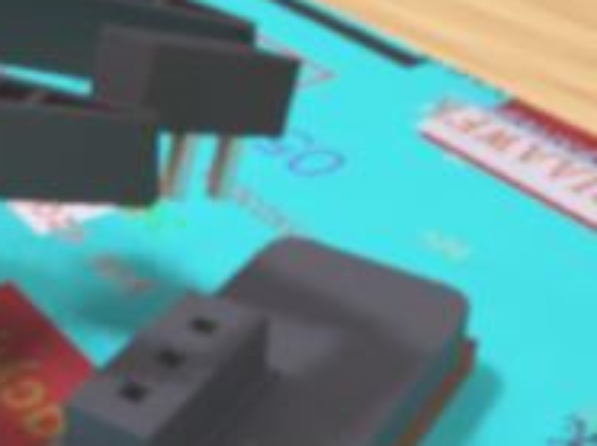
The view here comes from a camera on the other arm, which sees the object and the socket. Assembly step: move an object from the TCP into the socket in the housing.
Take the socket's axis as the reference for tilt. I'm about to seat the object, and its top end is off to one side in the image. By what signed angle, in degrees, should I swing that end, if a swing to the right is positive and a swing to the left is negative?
-12°

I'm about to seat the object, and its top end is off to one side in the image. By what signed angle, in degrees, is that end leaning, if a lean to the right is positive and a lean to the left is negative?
12°

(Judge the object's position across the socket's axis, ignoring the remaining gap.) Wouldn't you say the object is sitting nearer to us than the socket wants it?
No

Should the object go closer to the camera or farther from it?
Closer

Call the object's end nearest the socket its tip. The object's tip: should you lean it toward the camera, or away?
away

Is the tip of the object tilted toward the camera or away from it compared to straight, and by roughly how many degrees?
Toward the camera, 18°
